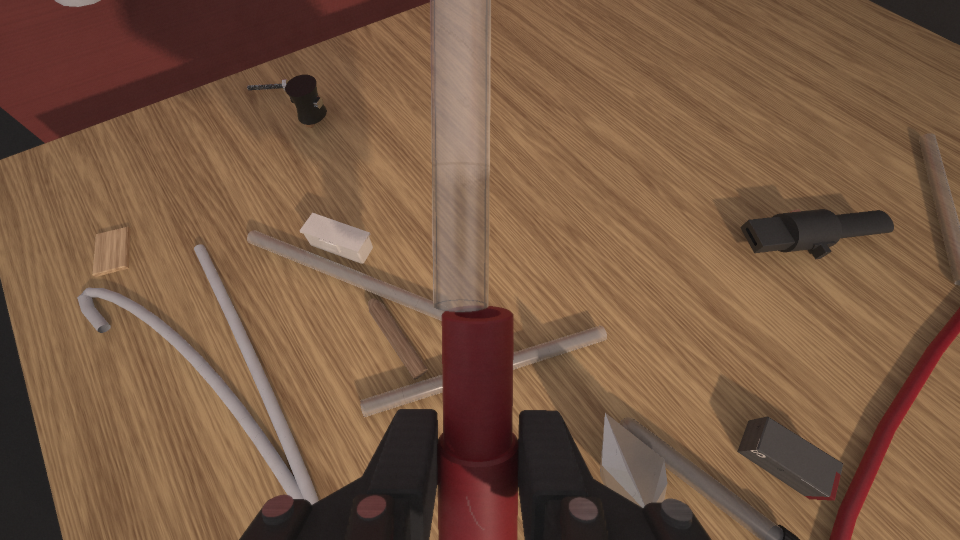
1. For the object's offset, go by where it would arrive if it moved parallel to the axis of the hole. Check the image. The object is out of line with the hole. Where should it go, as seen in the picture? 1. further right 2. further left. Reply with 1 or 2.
1
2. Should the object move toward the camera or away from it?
away
